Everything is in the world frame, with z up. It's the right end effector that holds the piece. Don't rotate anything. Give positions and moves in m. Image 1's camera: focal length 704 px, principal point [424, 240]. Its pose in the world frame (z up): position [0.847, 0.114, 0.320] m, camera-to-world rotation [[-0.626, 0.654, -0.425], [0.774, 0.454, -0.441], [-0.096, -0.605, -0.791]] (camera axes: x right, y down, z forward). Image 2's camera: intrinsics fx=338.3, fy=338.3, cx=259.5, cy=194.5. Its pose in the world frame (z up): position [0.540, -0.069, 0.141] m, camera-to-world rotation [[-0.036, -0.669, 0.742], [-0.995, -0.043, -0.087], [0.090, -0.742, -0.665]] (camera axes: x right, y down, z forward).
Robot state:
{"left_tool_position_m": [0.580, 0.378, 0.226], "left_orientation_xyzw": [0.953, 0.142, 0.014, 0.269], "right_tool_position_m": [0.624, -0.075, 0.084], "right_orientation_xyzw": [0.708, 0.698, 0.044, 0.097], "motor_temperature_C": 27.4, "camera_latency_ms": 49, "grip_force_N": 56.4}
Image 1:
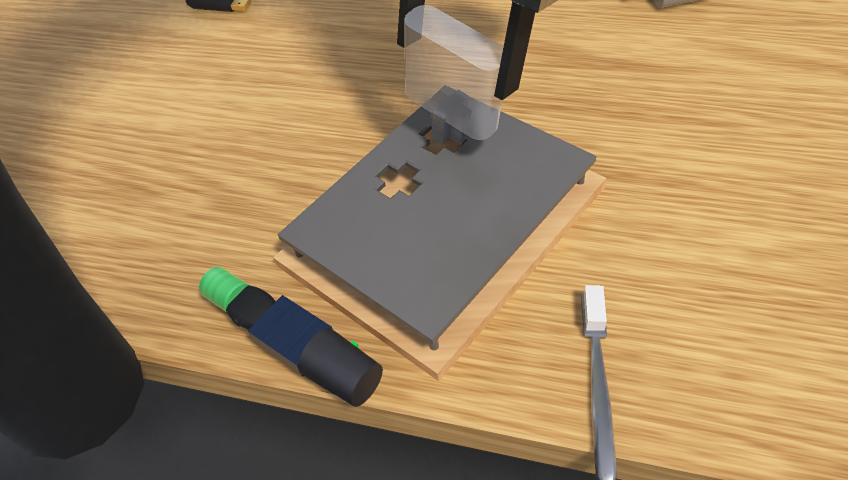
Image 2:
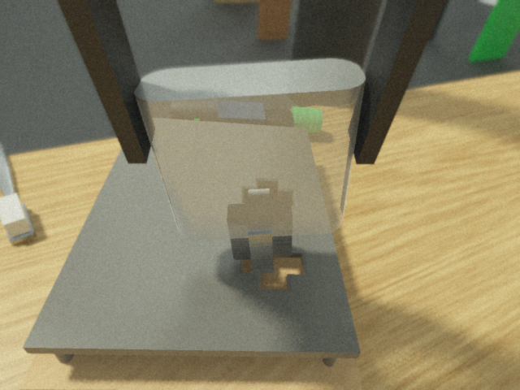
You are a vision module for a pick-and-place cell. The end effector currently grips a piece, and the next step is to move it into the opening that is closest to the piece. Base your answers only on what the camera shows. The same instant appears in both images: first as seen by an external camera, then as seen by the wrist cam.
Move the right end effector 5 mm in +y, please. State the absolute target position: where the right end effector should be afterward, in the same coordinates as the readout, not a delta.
[0.624, -0.070, 0.084]
